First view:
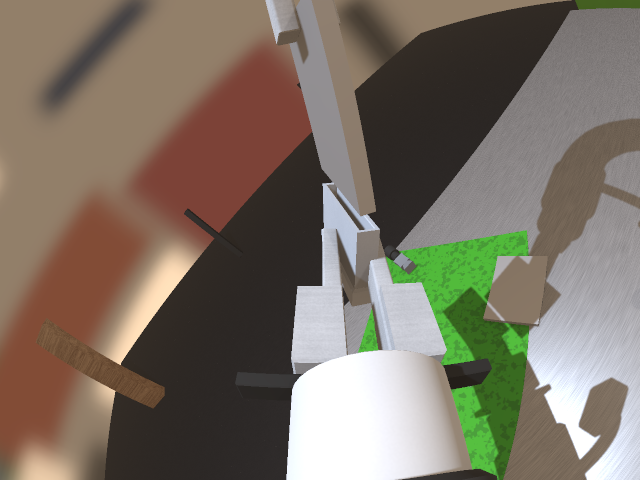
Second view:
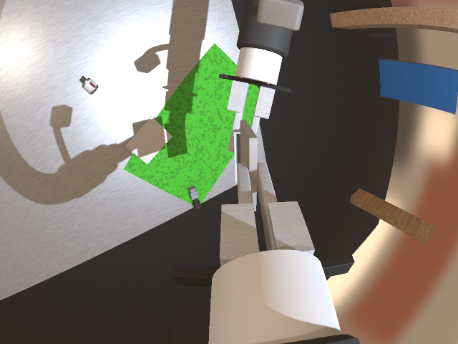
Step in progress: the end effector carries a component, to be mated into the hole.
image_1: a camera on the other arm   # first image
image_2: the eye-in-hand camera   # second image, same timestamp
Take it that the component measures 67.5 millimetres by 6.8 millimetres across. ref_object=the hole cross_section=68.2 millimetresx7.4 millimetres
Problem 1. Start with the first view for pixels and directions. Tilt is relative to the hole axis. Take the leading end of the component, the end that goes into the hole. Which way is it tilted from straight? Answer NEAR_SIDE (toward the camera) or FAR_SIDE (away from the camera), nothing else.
FAR_SIDE
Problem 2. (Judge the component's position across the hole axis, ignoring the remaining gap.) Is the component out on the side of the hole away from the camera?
No
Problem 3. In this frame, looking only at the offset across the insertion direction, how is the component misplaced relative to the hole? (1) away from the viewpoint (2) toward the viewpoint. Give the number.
2
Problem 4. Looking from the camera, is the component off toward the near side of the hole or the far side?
Near side
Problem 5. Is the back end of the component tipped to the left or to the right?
left
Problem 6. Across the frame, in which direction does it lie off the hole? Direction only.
left
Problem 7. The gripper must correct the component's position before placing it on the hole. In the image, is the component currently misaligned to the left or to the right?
To the left
